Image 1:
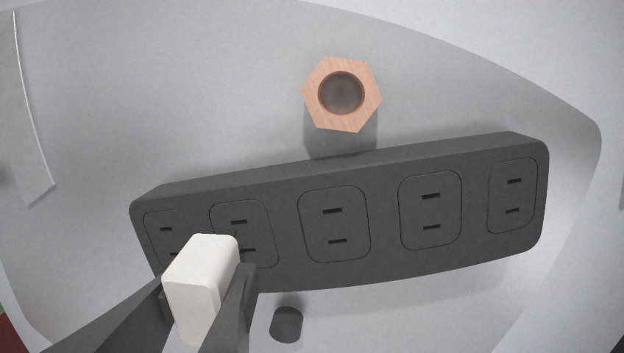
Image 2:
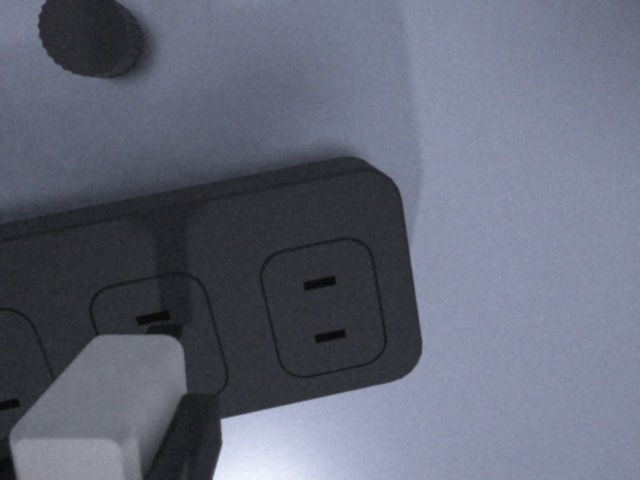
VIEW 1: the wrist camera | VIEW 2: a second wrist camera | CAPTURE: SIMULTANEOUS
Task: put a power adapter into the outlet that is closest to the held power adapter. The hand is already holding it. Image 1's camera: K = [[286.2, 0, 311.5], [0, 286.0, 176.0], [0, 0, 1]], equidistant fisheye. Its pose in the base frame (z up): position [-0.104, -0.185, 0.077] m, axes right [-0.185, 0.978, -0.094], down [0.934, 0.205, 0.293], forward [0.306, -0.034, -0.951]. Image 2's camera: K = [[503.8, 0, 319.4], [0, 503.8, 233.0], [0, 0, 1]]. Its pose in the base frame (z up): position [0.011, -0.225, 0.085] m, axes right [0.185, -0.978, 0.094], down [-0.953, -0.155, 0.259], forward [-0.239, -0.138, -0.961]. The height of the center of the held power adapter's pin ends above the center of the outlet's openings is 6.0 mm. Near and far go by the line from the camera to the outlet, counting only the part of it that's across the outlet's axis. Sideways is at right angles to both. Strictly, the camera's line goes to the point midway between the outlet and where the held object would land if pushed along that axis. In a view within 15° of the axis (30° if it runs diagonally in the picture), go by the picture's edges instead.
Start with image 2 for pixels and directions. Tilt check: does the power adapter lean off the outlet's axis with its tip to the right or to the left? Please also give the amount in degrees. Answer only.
Right, 5 degrees
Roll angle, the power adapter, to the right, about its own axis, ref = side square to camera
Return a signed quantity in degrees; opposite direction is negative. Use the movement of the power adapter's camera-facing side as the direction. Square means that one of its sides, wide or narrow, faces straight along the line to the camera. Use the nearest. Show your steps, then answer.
Across its tip, its midline runs from [154, 355] to [185, 355]
Square to the camera, that would run from [156, 348] to [184, 362]
So it's rolled about 30° to the left
Final answer: -30
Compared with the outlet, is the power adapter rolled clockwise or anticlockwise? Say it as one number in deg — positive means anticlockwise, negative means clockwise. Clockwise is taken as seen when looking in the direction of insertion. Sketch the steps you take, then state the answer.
Across its tip, its midline runs from [154, 355] to [185, 355]
Matched to the outlet, that would run from [155, 358] to [185, 353]
So it's rolled about 10° clockwise
Final answer: -10
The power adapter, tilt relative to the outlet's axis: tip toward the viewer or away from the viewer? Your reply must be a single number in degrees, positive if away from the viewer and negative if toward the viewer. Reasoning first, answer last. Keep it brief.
Tip at [170, 355]
30 mm back along its center line: [111, 460]
If it were straight, that would be at [131, 456]
The difference has a component of 9.8 px away from the viewer
At about 5.94 px/mm, that's 9.8 / 5.94 = 1.6 mm
Its tail end leans asin(1.6 / 30) = 3° that way, so its tip points toward the viewer
Final answer: -3
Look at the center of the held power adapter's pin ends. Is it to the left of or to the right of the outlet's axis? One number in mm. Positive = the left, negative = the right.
-2.6
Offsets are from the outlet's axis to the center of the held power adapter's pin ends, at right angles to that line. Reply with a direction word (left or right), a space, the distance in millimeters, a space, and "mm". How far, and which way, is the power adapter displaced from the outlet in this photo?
right 2.6 mm
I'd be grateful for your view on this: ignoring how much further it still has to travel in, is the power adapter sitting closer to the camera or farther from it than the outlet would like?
closer
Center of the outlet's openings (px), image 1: [243, 237]
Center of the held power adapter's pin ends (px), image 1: [231, 245]
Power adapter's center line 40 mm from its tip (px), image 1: [195, 318]
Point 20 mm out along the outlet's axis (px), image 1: [225, 265]
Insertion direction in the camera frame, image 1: [0.09, -0.29, 0.95]
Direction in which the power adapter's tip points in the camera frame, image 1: [0.00, -0.28, 0.96]
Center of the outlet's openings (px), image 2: [161, 344]
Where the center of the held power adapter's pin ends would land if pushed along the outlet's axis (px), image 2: [175, 341]
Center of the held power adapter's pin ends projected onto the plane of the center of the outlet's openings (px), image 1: [236, 237]
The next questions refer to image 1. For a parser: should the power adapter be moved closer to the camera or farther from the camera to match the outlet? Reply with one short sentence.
It should be moved closer to the camera.
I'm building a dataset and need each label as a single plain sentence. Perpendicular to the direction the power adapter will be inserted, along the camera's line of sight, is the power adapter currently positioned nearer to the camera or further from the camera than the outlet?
It is positioned further from the camera.
